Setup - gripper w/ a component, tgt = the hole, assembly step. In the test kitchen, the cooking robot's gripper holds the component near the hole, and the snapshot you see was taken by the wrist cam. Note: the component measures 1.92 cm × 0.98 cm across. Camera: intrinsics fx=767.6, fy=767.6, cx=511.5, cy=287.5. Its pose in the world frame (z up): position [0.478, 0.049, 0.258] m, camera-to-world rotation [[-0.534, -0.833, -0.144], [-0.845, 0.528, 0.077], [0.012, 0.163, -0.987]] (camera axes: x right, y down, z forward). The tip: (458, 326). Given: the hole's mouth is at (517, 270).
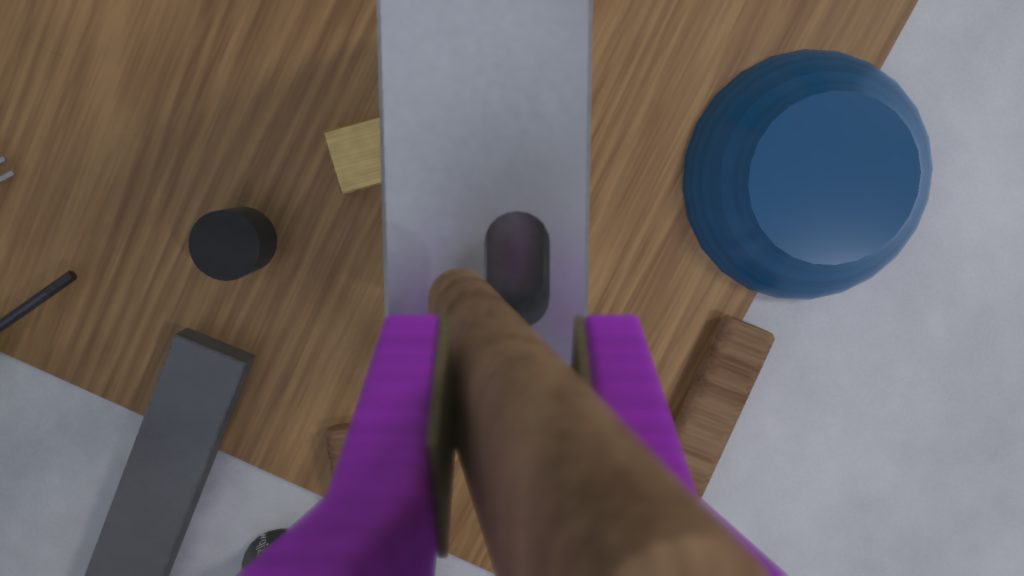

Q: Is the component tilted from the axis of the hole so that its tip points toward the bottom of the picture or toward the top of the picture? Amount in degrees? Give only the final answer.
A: 0 deg
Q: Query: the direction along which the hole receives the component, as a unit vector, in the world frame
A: [0.00, 0.00, -1.00]
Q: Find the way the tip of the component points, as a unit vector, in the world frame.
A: [0.10, 0.15, -0.98]
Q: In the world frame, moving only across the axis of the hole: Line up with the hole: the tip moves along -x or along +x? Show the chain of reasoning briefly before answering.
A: Move right ≈ 9.5 mm, along [-0.53, -0.85, 0.00]
Move toward the bottom of the picture ≈ -6.8 mm, along [-0.85, 0.53, 0.00]
x: 9.5 × -0.53 + -6.8 × -0.85 = 0.7 mm
So: +x
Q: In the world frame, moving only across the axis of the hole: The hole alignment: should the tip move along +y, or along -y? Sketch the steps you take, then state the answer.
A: Move right ≈ 9.5 mm, along [-0.53, -0.85, 0.00]
Move toward the bottom of the picture ≈ -6.8 mm, along [-0.85, 0.53, 0.00]
y: 9.5 × -0.85 + -6.8 × 0.53 = -11.7 mm
So: -y
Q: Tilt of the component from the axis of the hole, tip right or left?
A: Left
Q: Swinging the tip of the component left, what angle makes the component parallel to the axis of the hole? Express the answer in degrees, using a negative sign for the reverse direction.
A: -10
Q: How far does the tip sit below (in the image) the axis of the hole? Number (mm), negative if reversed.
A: 6.8
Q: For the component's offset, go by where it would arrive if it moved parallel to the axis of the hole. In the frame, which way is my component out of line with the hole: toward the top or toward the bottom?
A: bottom
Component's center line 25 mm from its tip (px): (482, 369)
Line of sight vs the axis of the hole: 8 deg
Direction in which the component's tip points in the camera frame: [-0.19, -0.17, 0.97]
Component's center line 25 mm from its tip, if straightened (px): (447, 368)
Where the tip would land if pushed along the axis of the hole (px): (463, 308)
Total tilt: 10 deg
